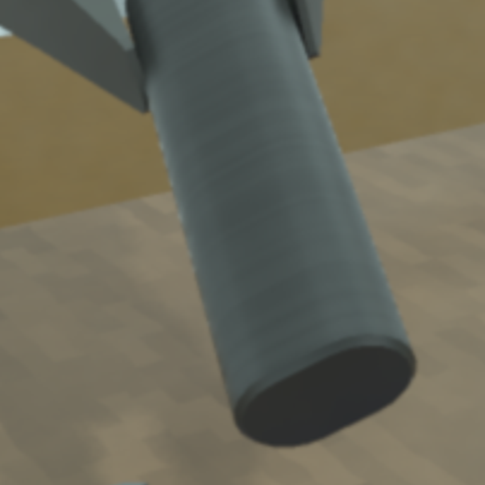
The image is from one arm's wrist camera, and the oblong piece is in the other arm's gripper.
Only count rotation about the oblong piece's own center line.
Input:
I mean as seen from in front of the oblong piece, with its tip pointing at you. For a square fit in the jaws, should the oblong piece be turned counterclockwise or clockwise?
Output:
Clockwise

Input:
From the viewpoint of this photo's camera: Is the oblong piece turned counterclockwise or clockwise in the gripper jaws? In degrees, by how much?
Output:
Counterclockwise, 17.5°

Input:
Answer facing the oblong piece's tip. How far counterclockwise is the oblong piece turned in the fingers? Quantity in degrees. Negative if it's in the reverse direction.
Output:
17.5

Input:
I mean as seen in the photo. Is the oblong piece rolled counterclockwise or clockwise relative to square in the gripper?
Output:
Counterclockwise
